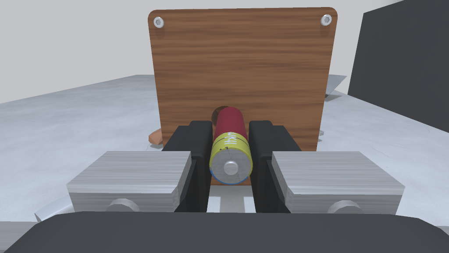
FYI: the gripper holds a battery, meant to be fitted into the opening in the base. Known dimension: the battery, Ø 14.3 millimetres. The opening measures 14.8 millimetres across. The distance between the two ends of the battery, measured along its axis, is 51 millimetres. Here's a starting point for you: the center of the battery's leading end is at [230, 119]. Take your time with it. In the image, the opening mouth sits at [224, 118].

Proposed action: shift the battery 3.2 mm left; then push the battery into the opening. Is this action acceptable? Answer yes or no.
Yes. It's already straight, so go ahead.
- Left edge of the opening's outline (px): [211, 118]
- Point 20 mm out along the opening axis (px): [223, 131]
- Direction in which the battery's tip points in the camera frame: [0.02, -0.34, 0.94]
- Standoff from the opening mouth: 0.2 mm
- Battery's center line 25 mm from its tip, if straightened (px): [230, 136]
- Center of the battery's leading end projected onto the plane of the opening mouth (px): [230, 118]
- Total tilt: 0°
